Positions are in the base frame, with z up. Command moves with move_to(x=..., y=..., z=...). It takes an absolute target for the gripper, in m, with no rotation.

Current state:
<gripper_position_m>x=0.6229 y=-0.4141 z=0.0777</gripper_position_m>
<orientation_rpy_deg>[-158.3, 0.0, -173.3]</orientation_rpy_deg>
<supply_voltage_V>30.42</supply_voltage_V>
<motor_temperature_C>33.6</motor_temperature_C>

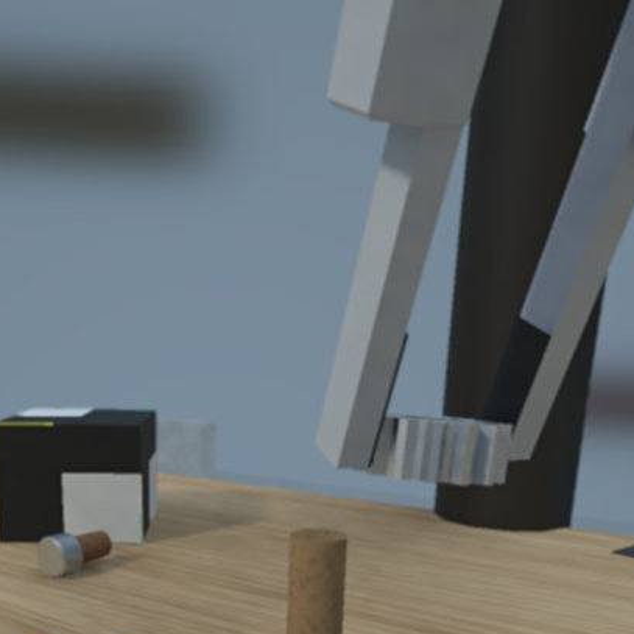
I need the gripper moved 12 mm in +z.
move_to(x=0.6229, y=-0.4141, z=0.0897)
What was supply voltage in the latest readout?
30.42 V
